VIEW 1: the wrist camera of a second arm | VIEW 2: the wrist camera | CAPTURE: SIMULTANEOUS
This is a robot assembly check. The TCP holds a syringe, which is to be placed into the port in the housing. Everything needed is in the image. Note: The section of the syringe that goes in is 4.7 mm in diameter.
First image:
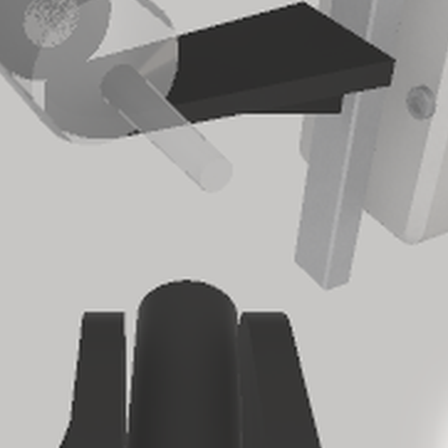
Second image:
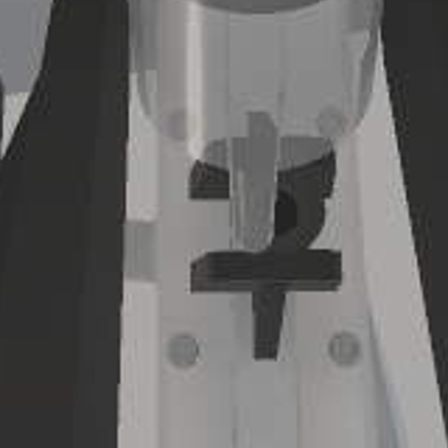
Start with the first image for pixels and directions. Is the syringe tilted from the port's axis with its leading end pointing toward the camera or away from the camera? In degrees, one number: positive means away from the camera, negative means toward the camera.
1
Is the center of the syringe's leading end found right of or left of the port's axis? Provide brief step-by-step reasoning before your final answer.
Leading end at [216, 176], port at [187, 318]
Gap along the axis ≈ 16.4 mm
Pushed straight in, it lands at [217, 284]
Its miss has a component of 30.2 px right
Scale that way ≈ 11.63 px/mm
Offset = 30.2 / 11.63 = 2.6 mm
Answer: Right
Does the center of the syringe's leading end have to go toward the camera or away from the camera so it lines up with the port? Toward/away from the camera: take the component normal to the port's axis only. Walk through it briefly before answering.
Leading end at [216, 176], port at [187, 318]
Gap along the axis ≈ 16.4 mm
Pushed straight in, it lands at [217, 284]
Its miss has a component of 34.8 px toward the camera
Scale that way ≈ 8.72 px/mm
Offset = 34.8 / 8.72 = 4.0 mm
Answer: Away
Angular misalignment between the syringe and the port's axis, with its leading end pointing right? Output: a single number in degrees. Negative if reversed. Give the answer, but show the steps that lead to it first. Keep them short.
Leading end at [216, 176]
30 mm back along its center line: [85, 51]
If it were straight, that would be at [215, 39]
The difference has a component of 127.9 px left
At about 8.23 px/mm, that's 127.9 / 8.23 = 15.5 mm
Its rear end leans asin(15.5 / 30) = 31° that way, so its leading end points right
Answer: 31
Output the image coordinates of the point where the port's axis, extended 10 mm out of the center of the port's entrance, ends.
[189, 248]
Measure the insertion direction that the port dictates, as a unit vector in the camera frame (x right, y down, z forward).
[-0.06, 0.63, -0.78]
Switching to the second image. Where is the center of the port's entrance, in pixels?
[285, 209]
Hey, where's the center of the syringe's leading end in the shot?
[252, 234]
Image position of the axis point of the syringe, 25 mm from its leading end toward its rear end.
[253, 62]
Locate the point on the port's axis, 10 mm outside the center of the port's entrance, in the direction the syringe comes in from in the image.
[290, 207]
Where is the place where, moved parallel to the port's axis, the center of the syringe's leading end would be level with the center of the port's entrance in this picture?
[248, 233]
